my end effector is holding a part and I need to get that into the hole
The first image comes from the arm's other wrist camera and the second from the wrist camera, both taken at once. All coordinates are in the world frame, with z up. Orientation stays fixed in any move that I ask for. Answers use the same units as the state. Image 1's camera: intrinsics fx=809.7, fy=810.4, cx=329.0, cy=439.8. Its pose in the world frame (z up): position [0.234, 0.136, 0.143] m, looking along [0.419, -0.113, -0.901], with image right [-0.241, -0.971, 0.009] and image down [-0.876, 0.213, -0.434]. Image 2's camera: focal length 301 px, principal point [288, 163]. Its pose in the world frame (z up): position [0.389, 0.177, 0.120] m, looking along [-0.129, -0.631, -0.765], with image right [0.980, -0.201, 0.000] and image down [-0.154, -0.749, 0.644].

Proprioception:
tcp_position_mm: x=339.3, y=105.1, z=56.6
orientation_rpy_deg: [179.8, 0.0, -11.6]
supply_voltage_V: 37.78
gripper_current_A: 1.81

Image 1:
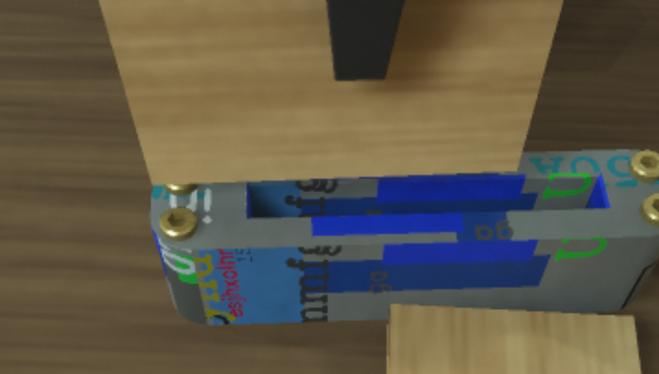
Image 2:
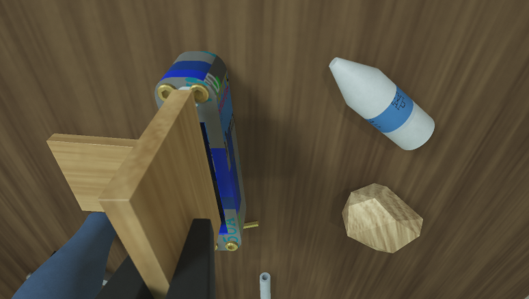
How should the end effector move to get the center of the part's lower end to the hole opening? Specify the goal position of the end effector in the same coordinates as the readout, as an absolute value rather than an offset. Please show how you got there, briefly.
Now at x=339.3, y=105.1, z=56.6
Move by x=-4.9, y=-17.1, z=-6.7
x: 339.3 - 4.9 = 334.4
y: 105.1 - 17.1 = 88.0
z: 56.6 - 6.7 = 49.9
Answer: x=334.4, y=88.0, z=49.9
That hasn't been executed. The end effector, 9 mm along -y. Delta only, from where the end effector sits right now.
x=0.0, y=-9.0, z=0.0
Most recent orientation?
[179.8, 0.0, -11.6]
